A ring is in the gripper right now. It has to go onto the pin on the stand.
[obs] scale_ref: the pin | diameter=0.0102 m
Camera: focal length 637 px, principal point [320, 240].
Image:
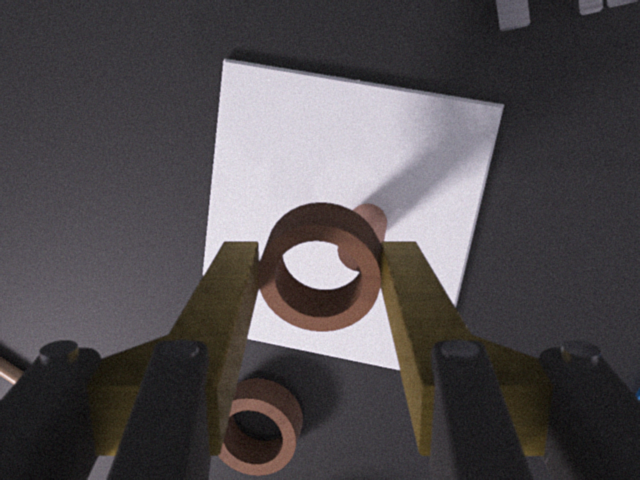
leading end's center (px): [323, 254]
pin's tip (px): [359, 250]
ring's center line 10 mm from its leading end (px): [319, 277]
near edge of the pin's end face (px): [367, 230]
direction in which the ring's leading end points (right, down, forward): [0.09, -0.45, 0.89]
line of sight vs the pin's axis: 19°
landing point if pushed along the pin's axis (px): [326, 246]

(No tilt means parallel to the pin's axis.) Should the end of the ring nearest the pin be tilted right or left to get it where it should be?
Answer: right

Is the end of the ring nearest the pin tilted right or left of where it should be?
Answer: left

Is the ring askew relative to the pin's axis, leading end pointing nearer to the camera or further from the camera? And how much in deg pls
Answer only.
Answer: nearer, 8°
